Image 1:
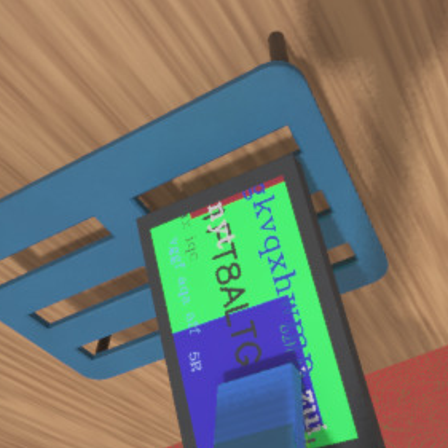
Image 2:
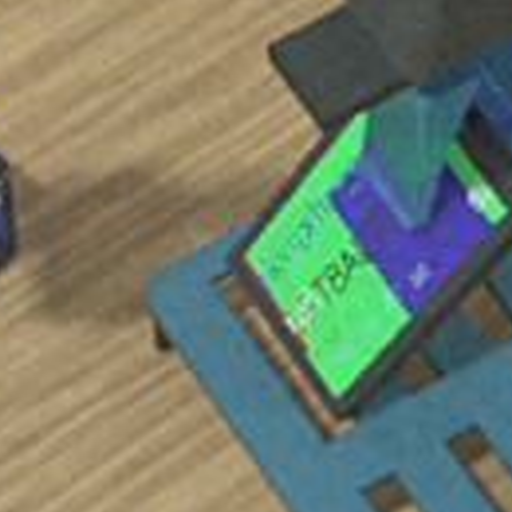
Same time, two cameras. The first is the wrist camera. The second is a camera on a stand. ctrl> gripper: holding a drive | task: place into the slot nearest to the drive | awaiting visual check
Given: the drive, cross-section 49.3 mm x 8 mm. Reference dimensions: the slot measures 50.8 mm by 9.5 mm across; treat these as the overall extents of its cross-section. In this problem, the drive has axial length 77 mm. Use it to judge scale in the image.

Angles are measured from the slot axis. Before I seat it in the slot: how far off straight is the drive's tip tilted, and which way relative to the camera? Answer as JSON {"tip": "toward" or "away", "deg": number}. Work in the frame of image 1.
{"tip": "toward", "deg": 29}
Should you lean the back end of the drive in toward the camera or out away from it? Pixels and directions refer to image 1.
toward
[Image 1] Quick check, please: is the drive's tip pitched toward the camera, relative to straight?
Yes
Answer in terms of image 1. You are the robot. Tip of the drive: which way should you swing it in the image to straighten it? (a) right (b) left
a
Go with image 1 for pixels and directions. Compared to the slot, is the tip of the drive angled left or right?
Left.
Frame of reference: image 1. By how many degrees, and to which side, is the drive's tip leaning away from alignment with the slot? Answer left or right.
16 degrees, left
